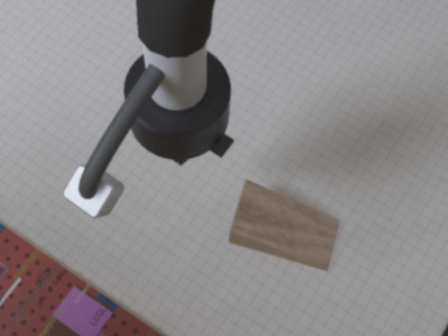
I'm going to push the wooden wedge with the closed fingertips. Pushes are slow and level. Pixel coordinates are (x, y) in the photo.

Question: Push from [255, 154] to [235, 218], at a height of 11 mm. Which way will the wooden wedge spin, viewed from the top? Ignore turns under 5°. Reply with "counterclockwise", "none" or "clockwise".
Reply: counterclockwise
